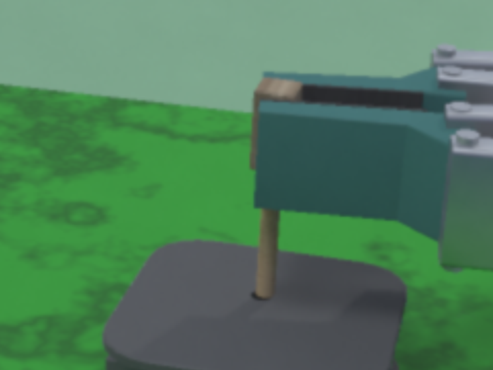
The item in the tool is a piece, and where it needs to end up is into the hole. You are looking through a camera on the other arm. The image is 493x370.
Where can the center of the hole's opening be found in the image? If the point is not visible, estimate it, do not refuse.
(260,295)
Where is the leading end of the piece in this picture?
(265,295)
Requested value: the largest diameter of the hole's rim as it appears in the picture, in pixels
21
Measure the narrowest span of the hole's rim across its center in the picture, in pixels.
10
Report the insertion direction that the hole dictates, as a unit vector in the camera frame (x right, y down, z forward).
[-0.07, 0.94, 0.34]
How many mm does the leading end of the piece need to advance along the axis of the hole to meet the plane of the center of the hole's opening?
0.2 mm
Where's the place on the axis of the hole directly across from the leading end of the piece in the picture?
(261,294)
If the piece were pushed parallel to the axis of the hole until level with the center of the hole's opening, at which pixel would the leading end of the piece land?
(265,295)
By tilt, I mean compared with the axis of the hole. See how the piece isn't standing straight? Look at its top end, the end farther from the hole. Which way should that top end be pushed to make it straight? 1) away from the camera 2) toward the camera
1
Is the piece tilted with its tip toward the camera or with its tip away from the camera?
It's tilted 2° with its tip away from the camera.
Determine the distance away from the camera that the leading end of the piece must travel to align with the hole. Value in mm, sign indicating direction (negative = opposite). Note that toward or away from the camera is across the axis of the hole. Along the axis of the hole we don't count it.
-0.1
